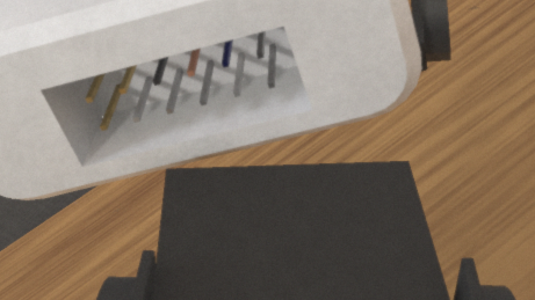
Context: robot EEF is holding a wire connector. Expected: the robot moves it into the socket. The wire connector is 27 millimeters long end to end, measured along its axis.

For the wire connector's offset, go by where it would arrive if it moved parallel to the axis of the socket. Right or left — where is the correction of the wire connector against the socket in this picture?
Left

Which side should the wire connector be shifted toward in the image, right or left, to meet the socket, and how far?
Left, 14 mm

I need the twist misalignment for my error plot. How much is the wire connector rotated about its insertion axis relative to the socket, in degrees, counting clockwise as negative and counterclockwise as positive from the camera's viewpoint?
-18°

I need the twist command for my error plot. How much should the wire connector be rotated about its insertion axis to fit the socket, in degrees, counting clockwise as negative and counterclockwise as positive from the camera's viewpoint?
18°

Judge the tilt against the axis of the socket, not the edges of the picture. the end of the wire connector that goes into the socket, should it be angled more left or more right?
right

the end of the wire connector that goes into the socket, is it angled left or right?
left

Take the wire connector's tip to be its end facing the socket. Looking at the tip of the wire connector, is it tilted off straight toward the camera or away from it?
Toward

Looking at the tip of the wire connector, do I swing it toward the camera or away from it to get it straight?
Away

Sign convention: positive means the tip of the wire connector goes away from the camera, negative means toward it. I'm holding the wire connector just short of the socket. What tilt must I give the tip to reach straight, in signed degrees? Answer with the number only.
4

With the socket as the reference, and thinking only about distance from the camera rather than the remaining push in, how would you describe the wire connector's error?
Further from the camera than the target

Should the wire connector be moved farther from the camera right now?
No
